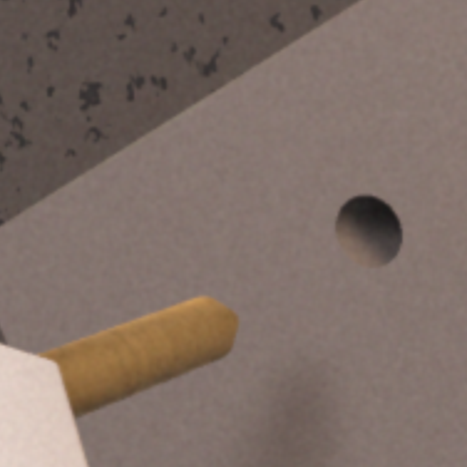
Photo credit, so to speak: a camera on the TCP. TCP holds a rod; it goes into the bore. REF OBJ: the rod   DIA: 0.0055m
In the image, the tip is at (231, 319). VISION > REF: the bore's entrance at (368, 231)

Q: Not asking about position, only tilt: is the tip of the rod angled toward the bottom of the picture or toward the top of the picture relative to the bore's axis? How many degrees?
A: 0.0 deg

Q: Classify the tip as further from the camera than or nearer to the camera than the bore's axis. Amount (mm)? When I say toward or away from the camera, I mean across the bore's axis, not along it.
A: Further, 3.6 mm

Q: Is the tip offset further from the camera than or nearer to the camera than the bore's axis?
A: Further

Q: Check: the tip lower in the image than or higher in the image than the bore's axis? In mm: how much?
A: Lower, 3.1 mm

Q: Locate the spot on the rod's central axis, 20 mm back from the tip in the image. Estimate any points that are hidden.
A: (77, 378)

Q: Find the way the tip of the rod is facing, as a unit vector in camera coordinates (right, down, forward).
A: [0.71, -0.16, 0.68]

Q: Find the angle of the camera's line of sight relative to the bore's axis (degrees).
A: 32.8 deg

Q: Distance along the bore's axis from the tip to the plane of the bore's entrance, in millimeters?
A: 19.2 mm

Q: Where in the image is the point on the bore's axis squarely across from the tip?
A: (249, 273)

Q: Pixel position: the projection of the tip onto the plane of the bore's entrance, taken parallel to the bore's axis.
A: (350, 273)

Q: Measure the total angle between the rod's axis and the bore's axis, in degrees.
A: 0.0 deg
